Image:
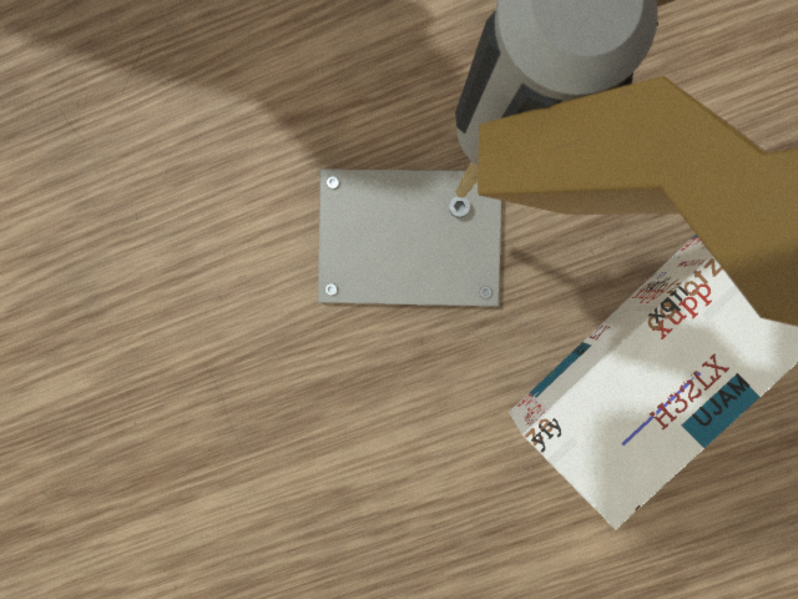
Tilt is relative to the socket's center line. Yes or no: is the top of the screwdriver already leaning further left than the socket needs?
no
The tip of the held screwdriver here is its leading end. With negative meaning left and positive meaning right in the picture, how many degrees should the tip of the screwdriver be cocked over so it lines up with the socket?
4.0°
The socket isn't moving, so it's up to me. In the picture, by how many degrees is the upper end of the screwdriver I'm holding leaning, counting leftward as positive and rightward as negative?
-4.0°
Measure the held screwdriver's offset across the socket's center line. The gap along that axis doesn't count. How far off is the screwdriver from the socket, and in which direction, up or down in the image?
2.0 mm down
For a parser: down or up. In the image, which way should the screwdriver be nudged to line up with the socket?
up
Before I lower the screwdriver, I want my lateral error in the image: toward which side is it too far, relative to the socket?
The left.
